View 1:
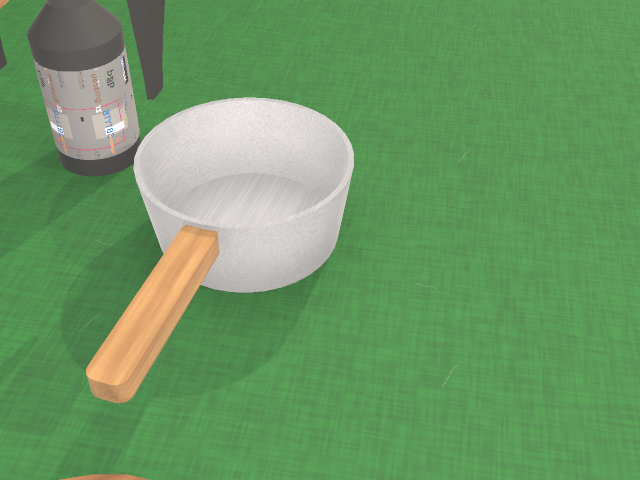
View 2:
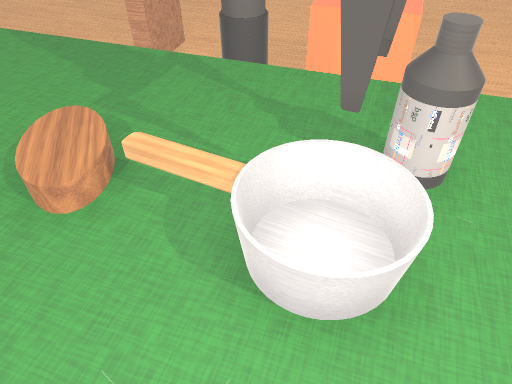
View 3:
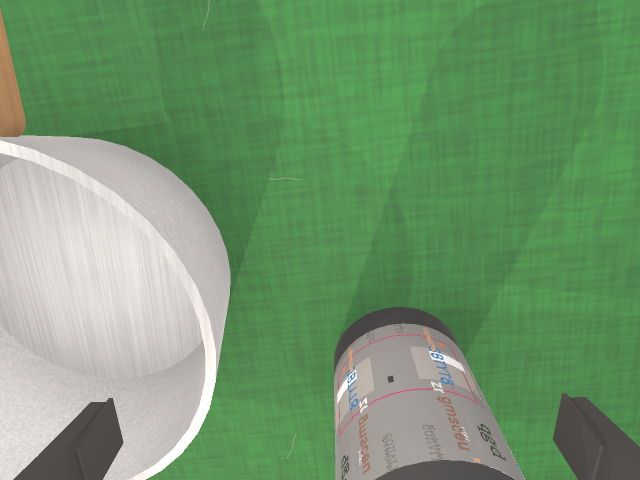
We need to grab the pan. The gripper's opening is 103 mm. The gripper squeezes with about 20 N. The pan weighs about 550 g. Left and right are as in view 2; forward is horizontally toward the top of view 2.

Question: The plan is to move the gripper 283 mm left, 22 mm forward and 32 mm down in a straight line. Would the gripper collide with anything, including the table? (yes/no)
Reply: no
